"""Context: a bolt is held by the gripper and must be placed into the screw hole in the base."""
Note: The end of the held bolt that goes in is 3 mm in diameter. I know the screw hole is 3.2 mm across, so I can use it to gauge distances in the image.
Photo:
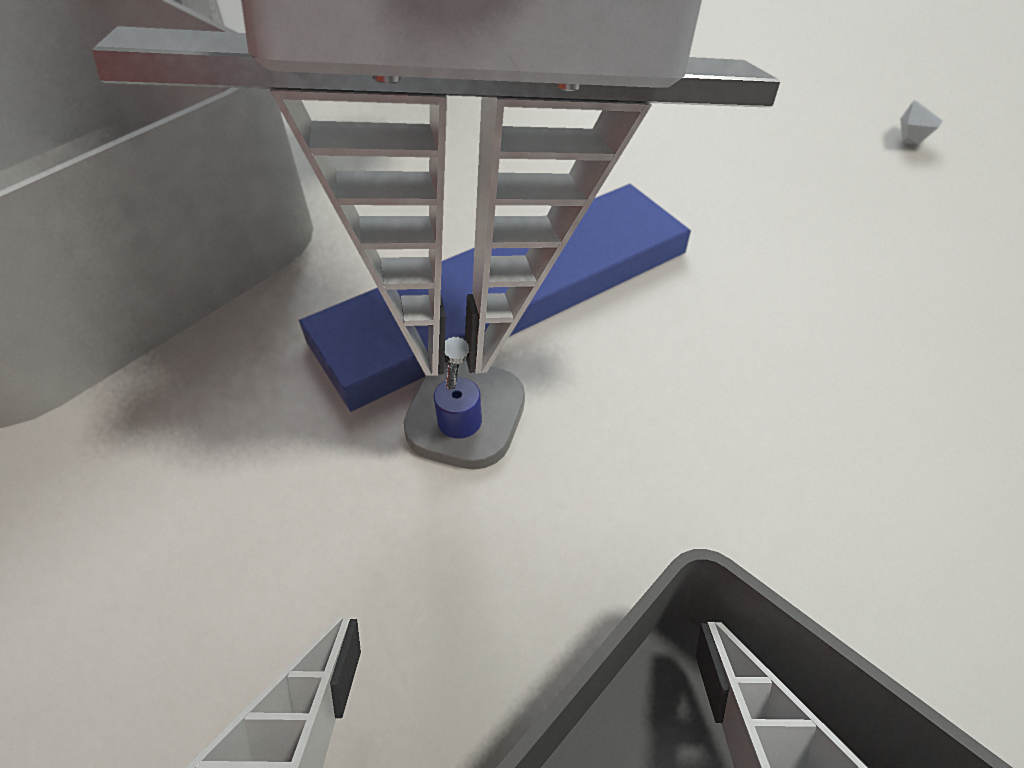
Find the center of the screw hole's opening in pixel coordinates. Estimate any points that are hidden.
(456, 394)
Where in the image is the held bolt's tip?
(450, 386)
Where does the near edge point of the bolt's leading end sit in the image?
(451, 390)
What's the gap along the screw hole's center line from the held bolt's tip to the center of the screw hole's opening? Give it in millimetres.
7.3 mm
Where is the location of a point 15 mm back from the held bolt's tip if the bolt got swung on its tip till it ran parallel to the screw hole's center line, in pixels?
(446, 351)
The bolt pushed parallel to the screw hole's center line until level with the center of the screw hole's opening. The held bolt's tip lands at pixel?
(452, 401)
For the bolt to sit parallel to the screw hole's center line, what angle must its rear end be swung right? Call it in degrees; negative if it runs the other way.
-7.7
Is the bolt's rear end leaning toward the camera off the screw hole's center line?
yes
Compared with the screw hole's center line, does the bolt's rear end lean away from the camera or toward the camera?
toward
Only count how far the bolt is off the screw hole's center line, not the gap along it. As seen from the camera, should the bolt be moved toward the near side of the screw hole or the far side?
far
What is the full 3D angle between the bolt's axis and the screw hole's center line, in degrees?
11.8°
